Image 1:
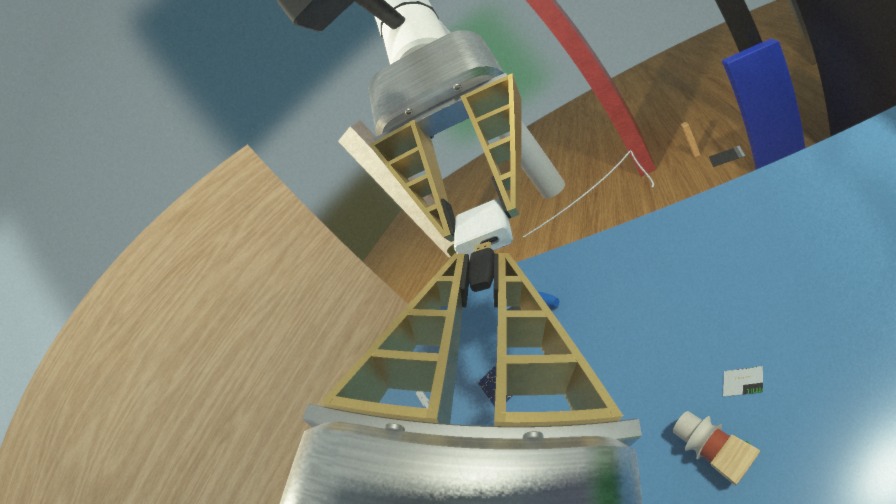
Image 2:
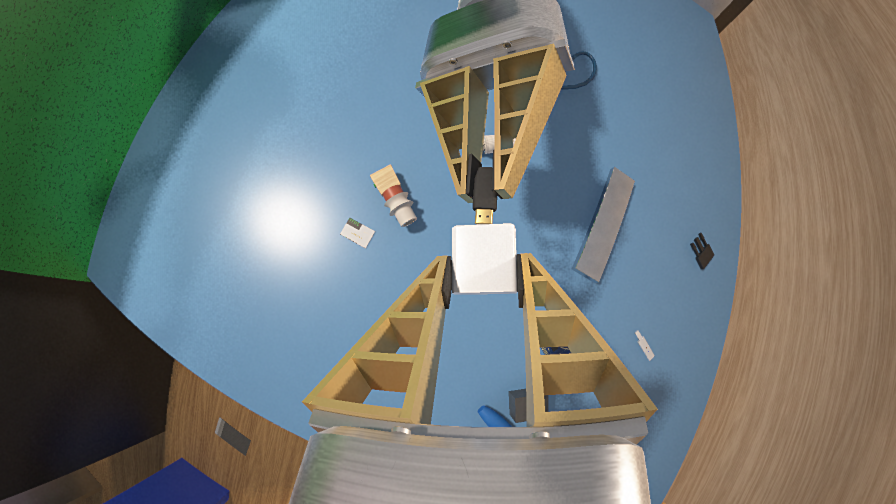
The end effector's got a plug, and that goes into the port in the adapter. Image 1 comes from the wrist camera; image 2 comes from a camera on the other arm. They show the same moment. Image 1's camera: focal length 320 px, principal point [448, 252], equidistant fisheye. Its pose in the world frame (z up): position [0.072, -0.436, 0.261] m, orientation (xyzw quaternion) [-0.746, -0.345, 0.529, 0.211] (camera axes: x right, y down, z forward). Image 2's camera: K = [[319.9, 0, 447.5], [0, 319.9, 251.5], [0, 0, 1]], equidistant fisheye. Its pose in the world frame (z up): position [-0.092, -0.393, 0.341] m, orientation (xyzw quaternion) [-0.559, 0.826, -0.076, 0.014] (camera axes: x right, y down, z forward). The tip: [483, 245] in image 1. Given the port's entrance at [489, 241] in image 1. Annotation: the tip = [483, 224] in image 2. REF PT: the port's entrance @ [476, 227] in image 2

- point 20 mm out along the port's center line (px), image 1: [492, 266]
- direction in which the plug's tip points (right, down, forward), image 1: [0.12, -0.62, 0.78]
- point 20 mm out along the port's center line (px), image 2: [475, 188]
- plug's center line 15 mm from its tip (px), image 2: [485, 194]
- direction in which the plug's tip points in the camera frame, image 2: [-0.10, 0.97, -0.22]
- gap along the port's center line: 1.5 mm
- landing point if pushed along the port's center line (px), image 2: [483, 227]
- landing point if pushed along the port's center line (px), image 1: [482, 243]

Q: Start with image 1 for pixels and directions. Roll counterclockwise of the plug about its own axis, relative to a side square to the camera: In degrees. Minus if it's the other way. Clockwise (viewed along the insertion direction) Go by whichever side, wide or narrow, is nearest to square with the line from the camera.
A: 25

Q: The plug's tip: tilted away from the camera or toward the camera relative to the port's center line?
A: toward

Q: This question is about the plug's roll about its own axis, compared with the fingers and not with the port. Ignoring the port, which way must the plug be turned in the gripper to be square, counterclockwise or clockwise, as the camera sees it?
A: It must be turned clockwise in the gripper.

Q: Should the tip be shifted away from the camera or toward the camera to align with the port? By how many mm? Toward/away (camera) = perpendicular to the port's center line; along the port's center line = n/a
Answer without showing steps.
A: 0.7 mm toward

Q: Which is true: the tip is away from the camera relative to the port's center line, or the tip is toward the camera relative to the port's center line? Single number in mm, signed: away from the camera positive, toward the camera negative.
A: 0.7

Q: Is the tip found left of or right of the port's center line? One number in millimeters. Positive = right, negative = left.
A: -3.4

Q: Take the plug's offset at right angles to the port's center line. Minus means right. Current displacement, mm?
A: 3.4 mm

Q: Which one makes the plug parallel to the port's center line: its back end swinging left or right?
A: right
